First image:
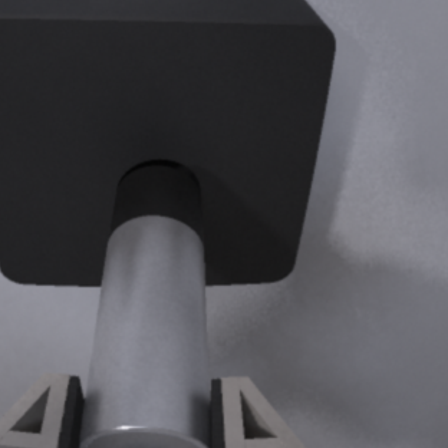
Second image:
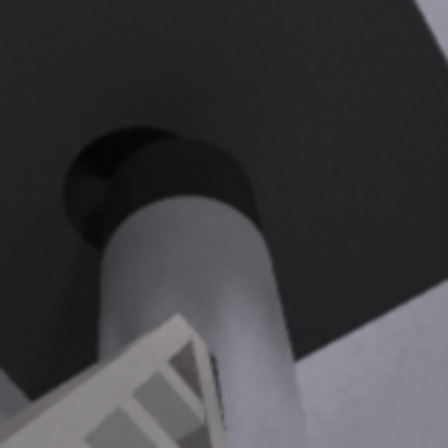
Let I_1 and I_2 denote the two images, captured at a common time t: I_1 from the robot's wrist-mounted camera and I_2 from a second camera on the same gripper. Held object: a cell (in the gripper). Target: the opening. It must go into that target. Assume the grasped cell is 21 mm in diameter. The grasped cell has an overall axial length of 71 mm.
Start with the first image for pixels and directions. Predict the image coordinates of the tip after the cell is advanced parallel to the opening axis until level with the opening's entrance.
(156, 174)
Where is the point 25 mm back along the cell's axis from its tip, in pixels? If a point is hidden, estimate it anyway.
(154, 271)
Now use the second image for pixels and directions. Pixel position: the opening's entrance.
(138, 194)
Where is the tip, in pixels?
(179, 206)
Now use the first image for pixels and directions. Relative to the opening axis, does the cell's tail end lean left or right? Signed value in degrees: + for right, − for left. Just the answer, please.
-5
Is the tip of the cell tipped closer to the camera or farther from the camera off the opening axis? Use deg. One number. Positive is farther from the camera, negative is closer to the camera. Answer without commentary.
0
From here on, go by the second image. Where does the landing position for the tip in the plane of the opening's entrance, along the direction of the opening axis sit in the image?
(172, 169)
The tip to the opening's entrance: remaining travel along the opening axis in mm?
11.2 mm
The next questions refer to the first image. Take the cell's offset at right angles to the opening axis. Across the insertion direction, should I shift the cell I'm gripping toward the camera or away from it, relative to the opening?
I should shift it away from the camera.
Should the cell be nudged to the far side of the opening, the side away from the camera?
Yes
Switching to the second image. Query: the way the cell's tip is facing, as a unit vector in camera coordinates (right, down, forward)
[-0.01, -0.50, 0.87]
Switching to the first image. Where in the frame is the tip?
(158, 200)
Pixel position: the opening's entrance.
(158, 194)
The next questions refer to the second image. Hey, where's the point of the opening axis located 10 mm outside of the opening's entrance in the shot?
(142, 228)
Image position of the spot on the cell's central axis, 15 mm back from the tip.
(184, 257)
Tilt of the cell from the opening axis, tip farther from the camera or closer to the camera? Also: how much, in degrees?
4° farther
